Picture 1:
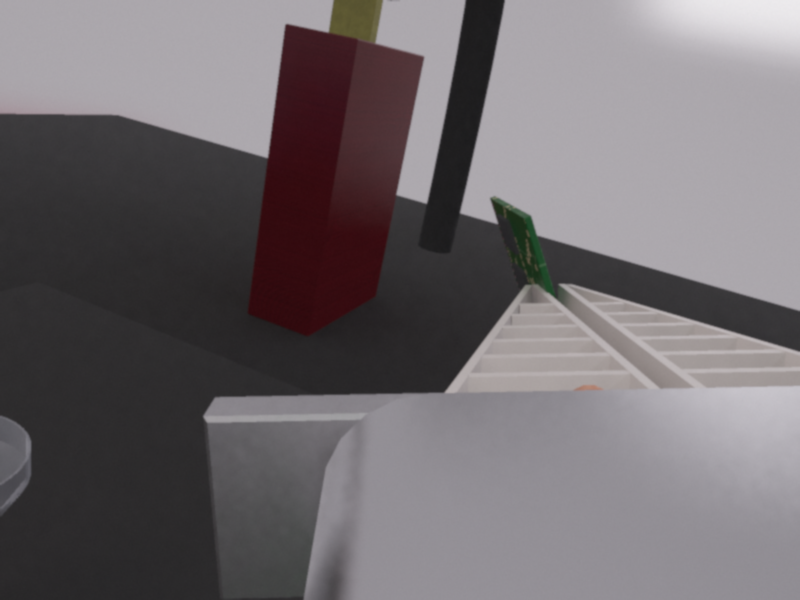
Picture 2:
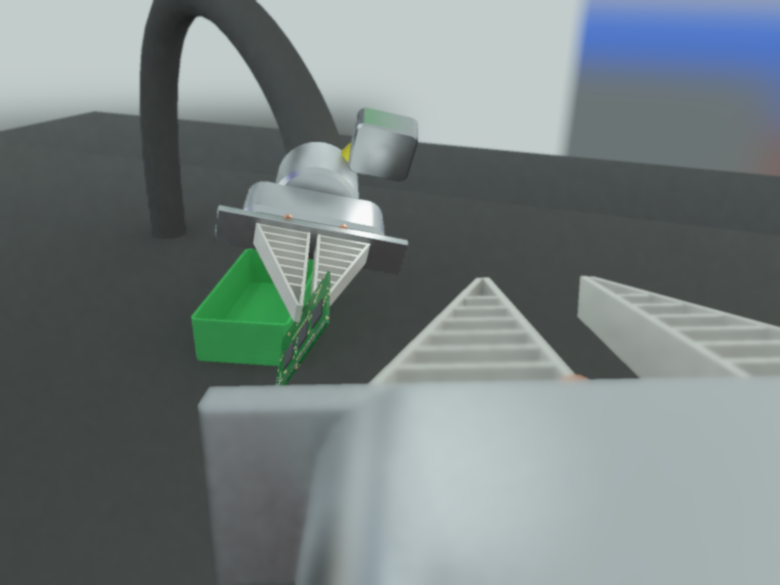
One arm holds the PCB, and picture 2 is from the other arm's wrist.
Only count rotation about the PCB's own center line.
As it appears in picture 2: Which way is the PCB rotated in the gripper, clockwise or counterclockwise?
clockwise

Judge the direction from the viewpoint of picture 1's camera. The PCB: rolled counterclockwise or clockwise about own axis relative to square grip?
counterclockwise

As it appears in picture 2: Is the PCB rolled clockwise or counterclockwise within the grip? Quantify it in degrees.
19° clockwise
